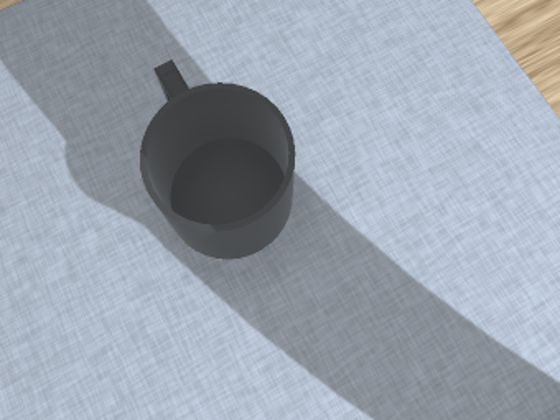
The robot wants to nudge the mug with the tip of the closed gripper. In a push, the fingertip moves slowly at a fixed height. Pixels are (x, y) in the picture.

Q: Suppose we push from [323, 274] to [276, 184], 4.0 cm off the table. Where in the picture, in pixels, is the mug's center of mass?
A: [220, 171]

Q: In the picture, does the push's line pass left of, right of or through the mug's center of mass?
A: Right of it

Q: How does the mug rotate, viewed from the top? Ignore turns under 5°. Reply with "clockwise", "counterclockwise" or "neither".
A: counterclockwise
